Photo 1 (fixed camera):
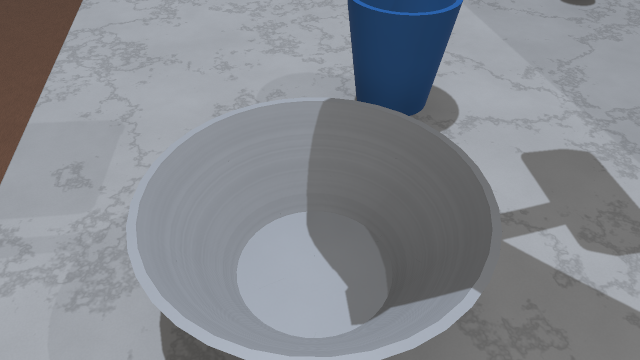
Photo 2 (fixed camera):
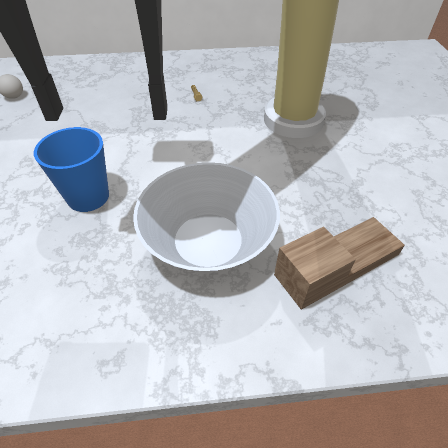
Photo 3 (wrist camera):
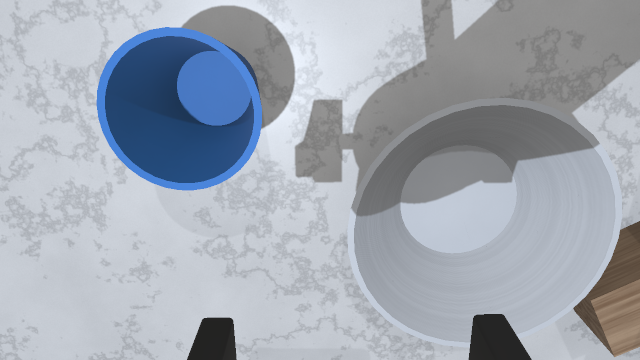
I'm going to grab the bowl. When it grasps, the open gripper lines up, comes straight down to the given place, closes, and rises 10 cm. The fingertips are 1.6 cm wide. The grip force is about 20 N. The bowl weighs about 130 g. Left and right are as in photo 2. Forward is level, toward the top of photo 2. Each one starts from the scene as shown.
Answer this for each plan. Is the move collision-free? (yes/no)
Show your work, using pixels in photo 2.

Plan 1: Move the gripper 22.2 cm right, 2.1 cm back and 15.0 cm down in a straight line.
Path of the gripper's tip: [108, 114] to [341, 247]
Height above the table: 15.3 cm to 0.3 cm
After 20.9 cm, a finger hits the bowl at [264, 230].
Answer: no

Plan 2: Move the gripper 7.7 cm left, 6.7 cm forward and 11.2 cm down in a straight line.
Path of the gripper's tip: [108, 114] to [76, 166]
Height above the table: 15.3 cm to 4.1 cm
After 10.5 cm, a finger hits the cup at [35, 159].
Answer: no

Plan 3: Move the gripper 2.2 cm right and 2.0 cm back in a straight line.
Path of the gripper's tip: [108, 114] to [131, 128]
Height above the table: 15.3 cm to 15.3 cm
Nothing is in the way.
Answer: yes
